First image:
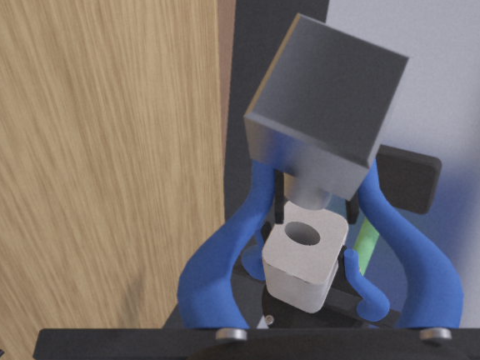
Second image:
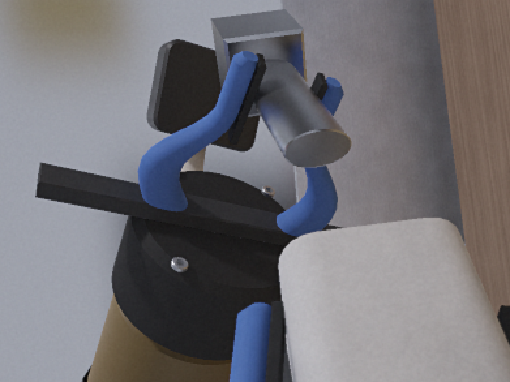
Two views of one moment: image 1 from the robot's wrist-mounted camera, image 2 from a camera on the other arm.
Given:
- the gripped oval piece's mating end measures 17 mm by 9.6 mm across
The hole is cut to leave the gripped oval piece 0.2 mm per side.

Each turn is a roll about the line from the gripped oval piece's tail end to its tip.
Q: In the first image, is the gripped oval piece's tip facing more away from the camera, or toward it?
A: away
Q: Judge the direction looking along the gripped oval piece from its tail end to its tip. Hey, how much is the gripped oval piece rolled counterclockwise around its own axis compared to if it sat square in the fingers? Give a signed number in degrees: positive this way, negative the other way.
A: -24
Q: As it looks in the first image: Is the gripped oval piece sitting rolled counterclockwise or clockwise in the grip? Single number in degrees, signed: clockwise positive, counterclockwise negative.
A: 24
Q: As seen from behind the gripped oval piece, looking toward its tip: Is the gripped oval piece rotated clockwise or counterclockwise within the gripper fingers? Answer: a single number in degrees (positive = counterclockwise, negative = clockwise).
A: -24
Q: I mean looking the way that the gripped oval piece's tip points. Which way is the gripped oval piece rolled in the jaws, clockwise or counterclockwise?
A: clockwise
